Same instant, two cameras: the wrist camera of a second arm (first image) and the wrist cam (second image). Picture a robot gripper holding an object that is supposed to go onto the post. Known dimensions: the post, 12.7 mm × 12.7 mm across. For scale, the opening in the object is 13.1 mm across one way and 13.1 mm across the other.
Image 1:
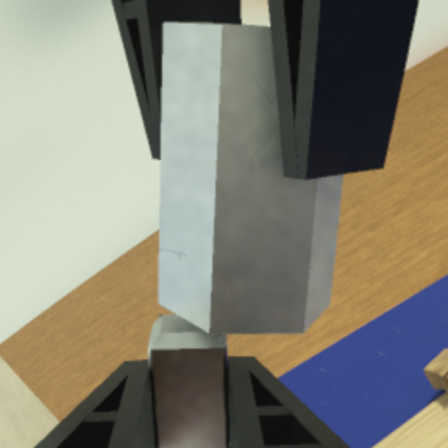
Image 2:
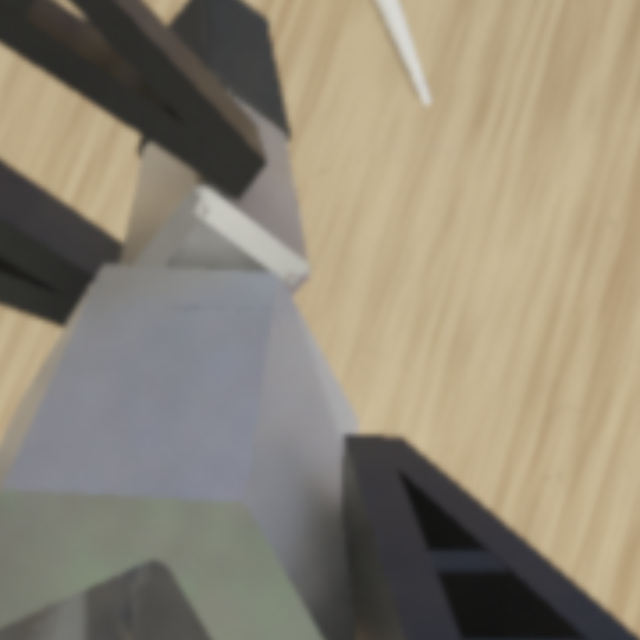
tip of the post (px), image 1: x=188, y=322
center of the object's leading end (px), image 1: x=245, y=305
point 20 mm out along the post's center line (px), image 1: x=182, y=204
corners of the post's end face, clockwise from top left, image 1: x=158, y=313, x=220, y=311, x=220, y=333, x=154, y=335
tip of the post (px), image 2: x=211, y=288
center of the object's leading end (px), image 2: x=188, y=408
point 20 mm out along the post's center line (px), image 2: x=210, y=360
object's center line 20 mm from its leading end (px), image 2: x=164, y=503
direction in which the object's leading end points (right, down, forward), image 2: [0.11, -0.48, 0.87]
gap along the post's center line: 1 mm
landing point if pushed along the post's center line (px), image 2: x=188, y=403
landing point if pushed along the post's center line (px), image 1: x=245, y=311
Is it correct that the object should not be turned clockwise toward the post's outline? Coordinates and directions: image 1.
Yes
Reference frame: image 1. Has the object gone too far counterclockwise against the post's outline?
No
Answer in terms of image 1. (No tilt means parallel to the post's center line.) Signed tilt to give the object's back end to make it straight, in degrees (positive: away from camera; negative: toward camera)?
+2°
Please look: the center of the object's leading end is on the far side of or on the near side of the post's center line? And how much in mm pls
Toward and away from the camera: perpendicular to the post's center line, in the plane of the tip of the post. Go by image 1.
5 mm to the far side
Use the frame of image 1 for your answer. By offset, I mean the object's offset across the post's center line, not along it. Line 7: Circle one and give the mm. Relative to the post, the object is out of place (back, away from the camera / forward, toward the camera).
Back, away from the camera, 5 mm
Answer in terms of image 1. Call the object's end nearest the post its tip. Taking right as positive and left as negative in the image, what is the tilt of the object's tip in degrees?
-4°
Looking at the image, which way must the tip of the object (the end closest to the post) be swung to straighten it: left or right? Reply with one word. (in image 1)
right
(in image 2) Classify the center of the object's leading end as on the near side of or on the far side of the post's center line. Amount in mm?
11 mm to the far side
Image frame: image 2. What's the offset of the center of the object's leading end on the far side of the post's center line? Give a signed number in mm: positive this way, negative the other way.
11
